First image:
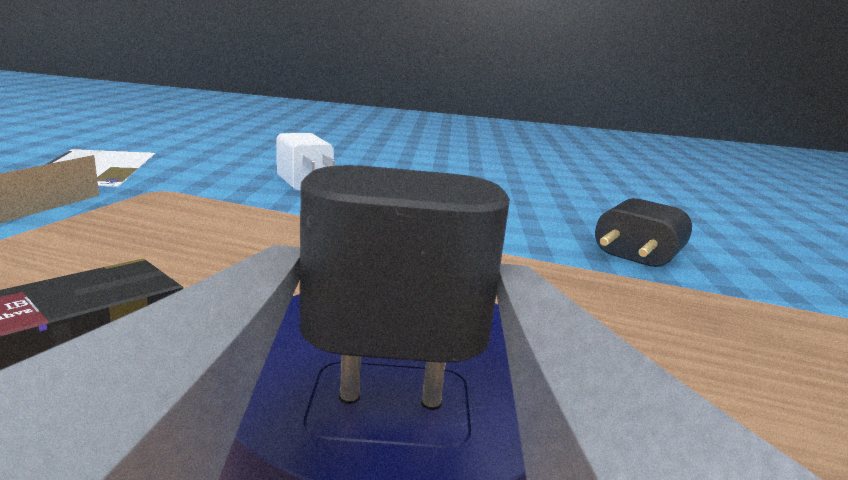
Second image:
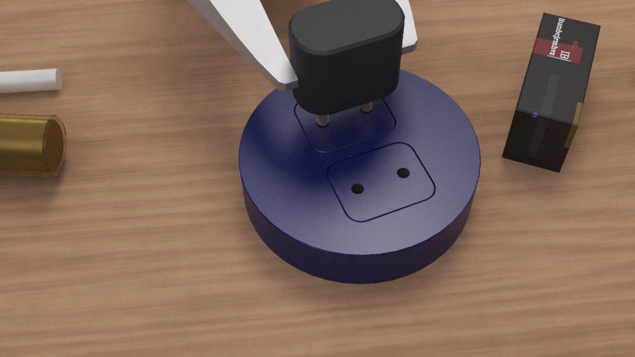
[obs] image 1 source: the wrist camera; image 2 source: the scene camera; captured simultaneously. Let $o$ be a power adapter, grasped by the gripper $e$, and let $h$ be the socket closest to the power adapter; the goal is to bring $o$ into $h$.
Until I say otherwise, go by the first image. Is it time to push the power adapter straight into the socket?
Yes. It's lined up and straight, so guide it straight in.
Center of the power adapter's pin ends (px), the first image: [390, 399]
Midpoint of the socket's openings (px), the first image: [390, 400]
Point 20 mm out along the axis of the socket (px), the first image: [396, 324]
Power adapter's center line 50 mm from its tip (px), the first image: [406, 191]
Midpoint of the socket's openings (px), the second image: [344, 115]
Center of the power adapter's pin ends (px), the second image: [344, 115]
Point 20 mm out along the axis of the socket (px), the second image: [345, 82]
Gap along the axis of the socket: 0.2 mm
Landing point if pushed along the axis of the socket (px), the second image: [344, 115]
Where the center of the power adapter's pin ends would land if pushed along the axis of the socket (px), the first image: [390, 400]
